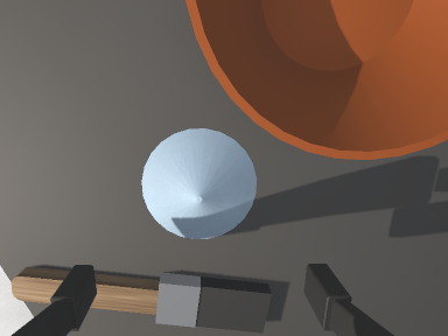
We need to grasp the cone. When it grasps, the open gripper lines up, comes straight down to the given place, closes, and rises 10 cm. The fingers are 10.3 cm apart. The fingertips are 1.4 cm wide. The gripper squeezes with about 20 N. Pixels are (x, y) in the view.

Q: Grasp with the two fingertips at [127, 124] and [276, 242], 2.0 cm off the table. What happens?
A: It slips out of the fingers as they lift.
